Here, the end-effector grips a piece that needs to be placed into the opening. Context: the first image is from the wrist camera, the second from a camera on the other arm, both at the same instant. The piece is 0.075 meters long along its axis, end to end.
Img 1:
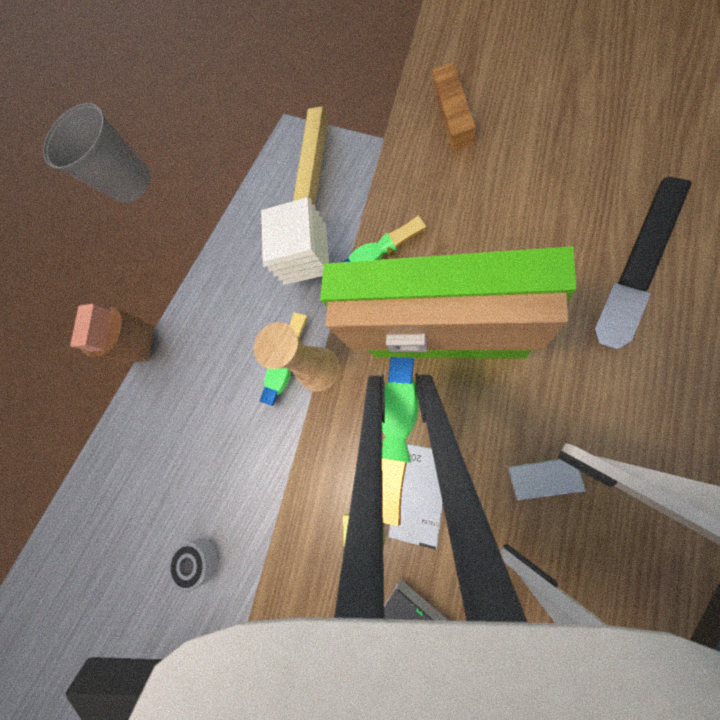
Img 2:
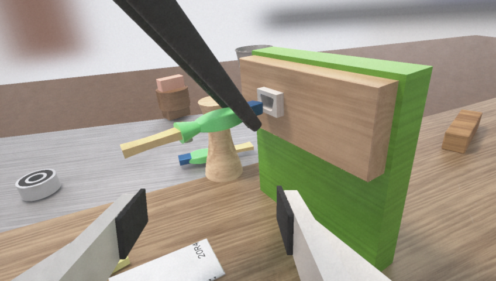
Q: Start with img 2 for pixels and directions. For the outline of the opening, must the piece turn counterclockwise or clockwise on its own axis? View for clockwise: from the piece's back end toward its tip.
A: Clockwise

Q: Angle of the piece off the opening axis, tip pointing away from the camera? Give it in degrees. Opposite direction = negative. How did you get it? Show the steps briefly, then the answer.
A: Tip at (258, 107)
50 mm back along its center line: (173, 134)
If it were straight, that would be at (174, 132)
The difference has a component of 2.3 px away from the camera
At about 0.53 px/mm, that's 2.3 / 0.53 = 4.3 mm
Its back end leans asin(4.3 / 50) = 5° that way, so its tip points towards the camera
Final answer: -5

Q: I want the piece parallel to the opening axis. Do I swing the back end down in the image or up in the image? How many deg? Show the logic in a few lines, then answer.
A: Tip at (258, 107)
50 mm back along its center line: (173, 134)
If it were straight, that would be at (174, 132)
The difference has a component of 2.5 px down in the image
At about 2.05 px/mm, that's 2.5 / 2.05 = 1.2 mm
Its back end leans asin(1.2 / 50) = 1° that way, so its tip points up in the image
Final answer: Up, 1°
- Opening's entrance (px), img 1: (406, 348)
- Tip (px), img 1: (404, 358)
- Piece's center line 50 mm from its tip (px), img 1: (392, 465)
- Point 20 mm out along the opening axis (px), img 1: (405, 389)
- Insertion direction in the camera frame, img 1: [0.07, -0.97, 0.22]
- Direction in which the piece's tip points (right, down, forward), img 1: [0.12, -0.98, 0.15]
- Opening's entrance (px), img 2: (266, 102)
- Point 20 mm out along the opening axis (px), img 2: (236, 111)
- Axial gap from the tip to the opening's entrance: 4.7 mm
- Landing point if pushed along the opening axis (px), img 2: (265, 105)
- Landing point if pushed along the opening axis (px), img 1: (404, 349)

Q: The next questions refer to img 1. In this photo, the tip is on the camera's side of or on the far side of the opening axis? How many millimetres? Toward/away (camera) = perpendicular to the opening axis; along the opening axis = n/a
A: Far side, 1.9 mm

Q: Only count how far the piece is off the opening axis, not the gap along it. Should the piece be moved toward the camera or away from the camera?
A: toward the camera
